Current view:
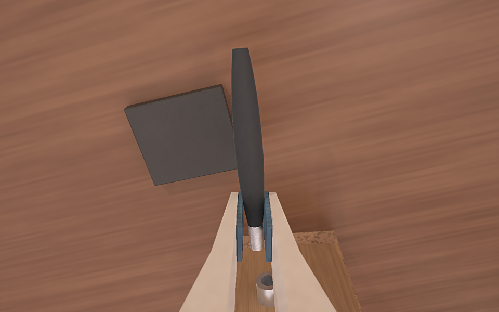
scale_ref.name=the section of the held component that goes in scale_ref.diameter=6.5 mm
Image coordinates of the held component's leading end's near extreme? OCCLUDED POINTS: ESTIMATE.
[257, 251]
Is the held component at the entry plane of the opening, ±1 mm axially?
no
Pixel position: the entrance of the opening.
[268, 280]
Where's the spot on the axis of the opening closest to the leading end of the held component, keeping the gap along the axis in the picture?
[265, 247]
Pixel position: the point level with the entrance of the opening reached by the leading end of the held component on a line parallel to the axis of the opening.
[260, 280]
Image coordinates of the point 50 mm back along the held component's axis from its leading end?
[248, 139]
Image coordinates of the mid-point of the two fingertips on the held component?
[253, 205]
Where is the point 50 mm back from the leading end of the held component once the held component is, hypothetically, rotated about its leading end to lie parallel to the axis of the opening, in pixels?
[248, 143]
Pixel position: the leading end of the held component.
[257, 246]
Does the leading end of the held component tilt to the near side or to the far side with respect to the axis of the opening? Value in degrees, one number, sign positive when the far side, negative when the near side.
-5
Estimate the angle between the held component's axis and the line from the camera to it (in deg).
55°
